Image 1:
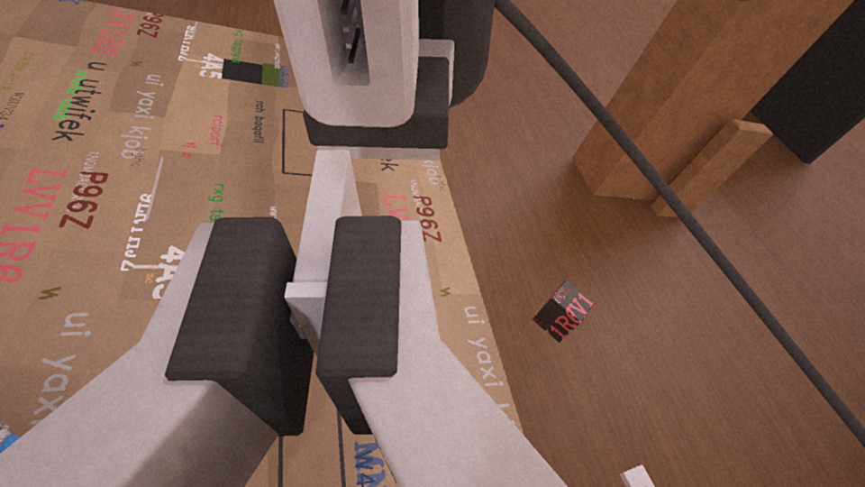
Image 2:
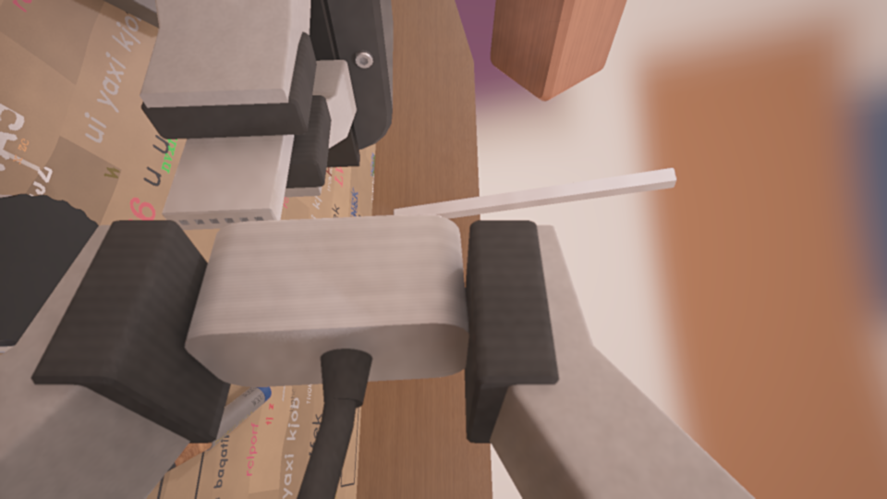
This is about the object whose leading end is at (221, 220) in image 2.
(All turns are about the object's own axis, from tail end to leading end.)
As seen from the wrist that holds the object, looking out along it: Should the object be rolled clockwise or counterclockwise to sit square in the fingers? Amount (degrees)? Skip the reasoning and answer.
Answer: 0 degrees
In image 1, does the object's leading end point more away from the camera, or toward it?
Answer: away
